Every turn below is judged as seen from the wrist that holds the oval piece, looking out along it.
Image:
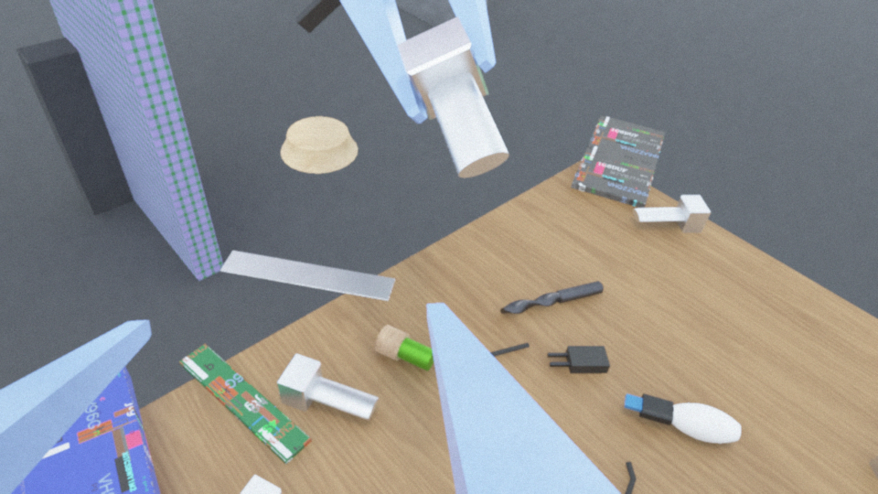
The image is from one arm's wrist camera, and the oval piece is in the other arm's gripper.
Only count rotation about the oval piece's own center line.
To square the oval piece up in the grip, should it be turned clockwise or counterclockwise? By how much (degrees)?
clockwise, 18 degrees
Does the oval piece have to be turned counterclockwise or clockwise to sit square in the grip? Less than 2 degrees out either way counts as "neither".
clockwise
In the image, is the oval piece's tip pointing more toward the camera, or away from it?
toward
